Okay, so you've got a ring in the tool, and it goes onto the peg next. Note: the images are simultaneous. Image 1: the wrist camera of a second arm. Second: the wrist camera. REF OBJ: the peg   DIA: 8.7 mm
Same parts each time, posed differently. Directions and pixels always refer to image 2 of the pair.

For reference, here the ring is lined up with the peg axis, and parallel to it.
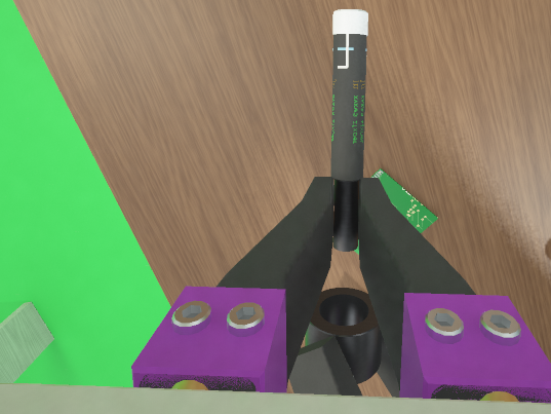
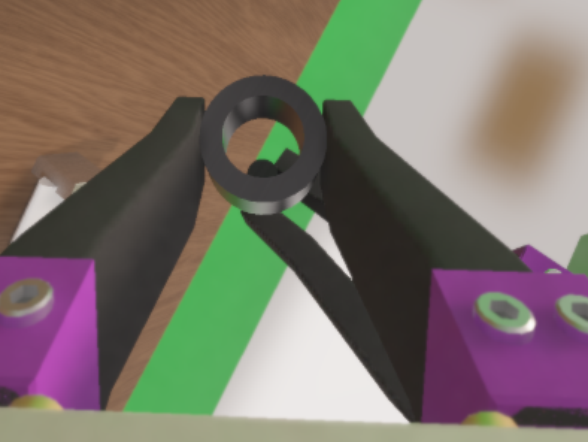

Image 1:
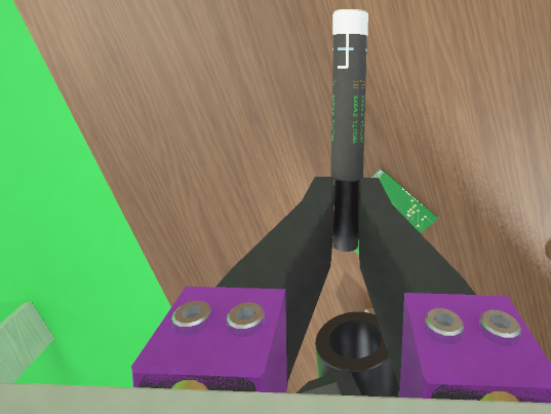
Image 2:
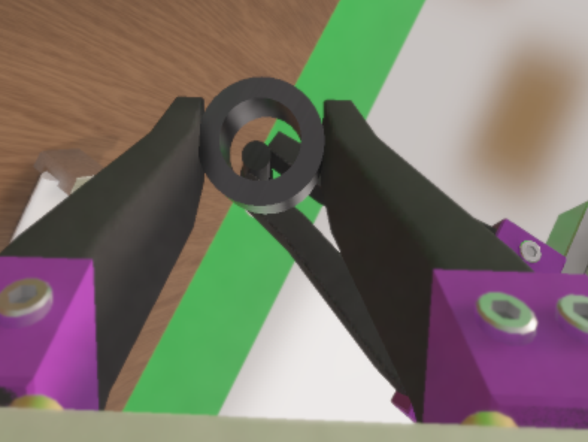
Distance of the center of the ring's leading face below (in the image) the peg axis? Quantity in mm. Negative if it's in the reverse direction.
+7.2

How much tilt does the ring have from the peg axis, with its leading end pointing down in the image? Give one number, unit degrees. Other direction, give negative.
-3.7
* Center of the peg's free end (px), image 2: (256, 154)
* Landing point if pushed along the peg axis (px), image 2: (265, 179)

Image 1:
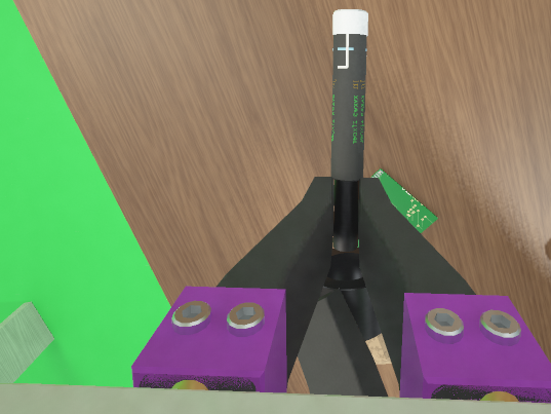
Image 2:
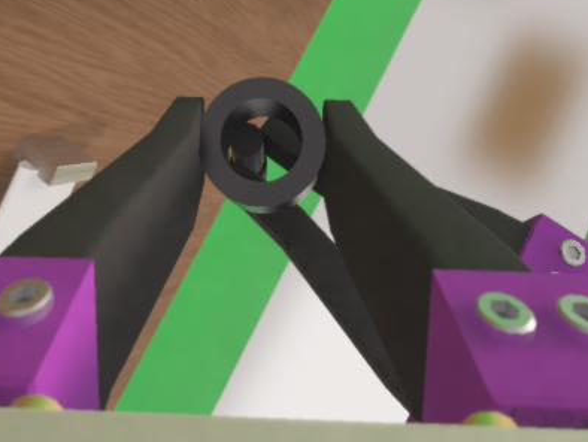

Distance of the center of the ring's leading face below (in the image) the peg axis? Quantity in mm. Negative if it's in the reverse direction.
+4.4

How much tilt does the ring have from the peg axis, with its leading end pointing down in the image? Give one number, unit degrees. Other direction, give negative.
-3.4
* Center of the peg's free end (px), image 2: (246, 139)
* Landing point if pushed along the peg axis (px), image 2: (265, 156)

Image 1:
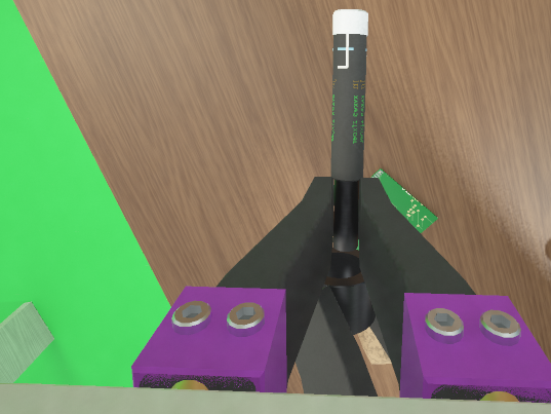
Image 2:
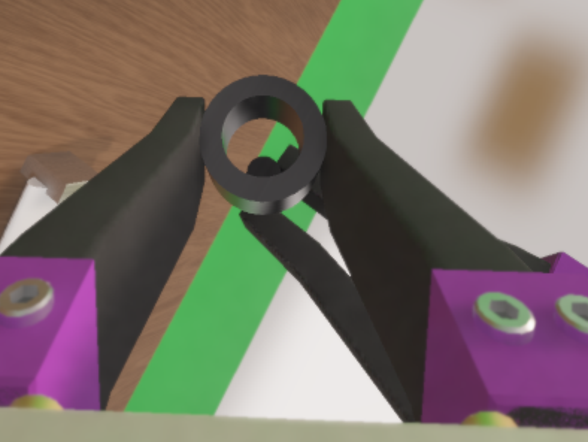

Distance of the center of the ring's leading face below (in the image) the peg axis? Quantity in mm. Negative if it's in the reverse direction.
-2.8

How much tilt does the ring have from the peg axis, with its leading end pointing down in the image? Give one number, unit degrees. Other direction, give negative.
+0.3
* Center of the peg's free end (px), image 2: (263, 173)
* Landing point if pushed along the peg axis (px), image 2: (262, 162)

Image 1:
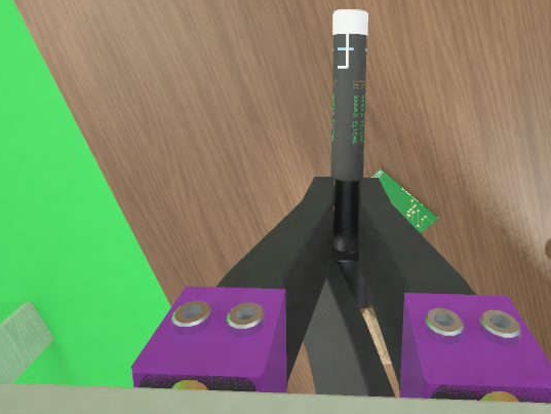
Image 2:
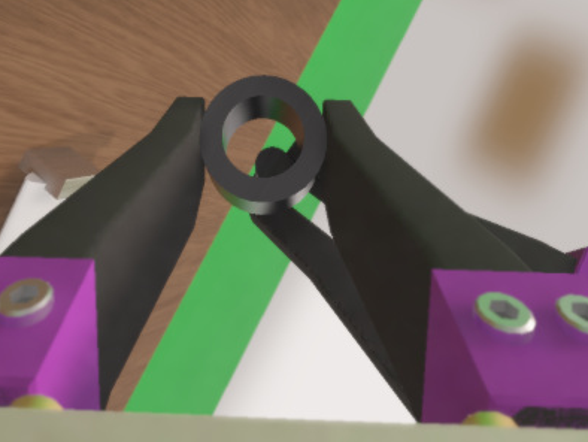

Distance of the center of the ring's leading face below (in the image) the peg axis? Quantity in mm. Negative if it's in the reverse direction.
-2.4

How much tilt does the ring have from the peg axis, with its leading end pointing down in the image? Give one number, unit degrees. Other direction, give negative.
0.0
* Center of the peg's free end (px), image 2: (272, 164)
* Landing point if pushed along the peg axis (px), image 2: (262, 154)

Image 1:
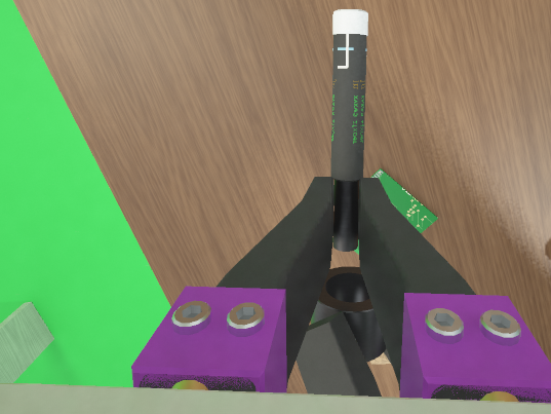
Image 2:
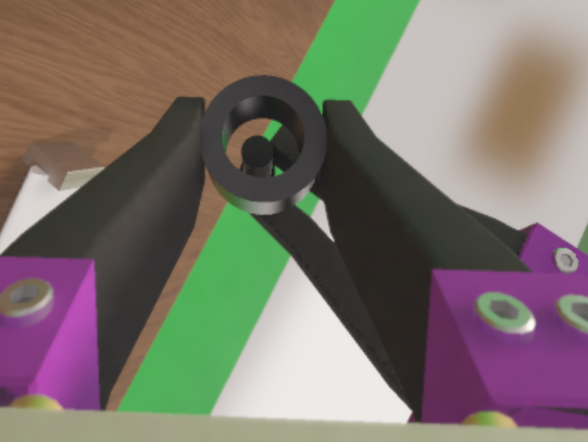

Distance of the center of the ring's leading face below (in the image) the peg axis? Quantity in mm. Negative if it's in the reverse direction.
+3.9

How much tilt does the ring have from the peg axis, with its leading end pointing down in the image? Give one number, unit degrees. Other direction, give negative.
+0.1
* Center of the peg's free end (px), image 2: (257, 151)
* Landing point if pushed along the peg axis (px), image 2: (262, 166)
